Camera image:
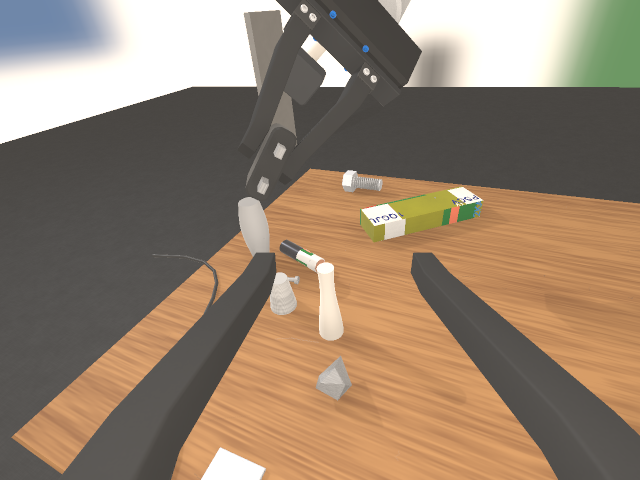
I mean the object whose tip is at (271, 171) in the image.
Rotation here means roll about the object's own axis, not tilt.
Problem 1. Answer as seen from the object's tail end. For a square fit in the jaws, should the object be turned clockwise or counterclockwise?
Counterclockwise
